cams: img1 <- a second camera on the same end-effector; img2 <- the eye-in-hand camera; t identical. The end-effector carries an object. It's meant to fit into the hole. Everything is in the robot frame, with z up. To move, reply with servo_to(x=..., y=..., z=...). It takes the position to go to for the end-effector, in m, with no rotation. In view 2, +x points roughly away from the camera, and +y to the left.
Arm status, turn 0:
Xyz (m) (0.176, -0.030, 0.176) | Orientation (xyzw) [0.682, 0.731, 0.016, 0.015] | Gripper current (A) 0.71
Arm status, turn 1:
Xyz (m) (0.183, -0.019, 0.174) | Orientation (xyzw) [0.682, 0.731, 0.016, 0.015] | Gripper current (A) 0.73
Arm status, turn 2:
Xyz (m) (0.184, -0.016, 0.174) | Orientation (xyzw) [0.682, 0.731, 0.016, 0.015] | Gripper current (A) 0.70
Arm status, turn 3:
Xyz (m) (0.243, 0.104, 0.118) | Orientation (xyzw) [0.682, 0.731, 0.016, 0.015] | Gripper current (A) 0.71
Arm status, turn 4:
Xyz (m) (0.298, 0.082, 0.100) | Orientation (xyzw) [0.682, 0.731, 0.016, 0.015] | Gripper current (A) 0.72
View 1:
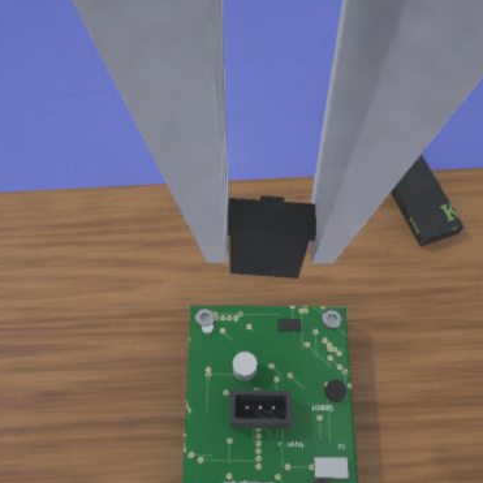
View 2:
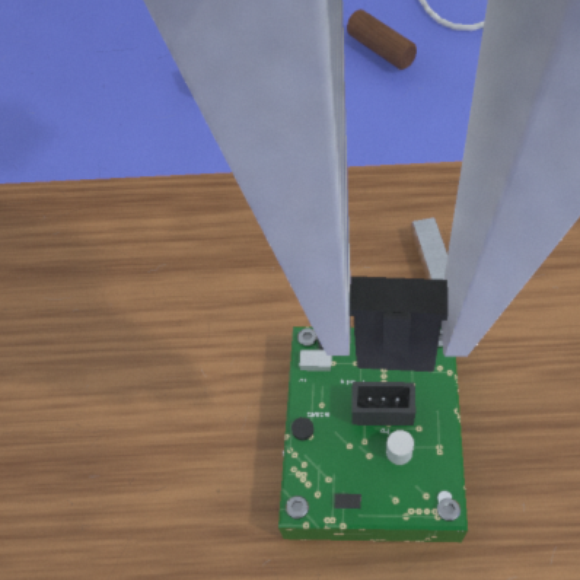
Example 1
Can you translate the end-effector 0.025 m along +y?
servo_to(x=0.298, y=0.107, z=0.100)

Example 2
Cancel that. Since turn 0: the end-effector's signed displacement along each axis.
(0.122, 0.112, -0.076)
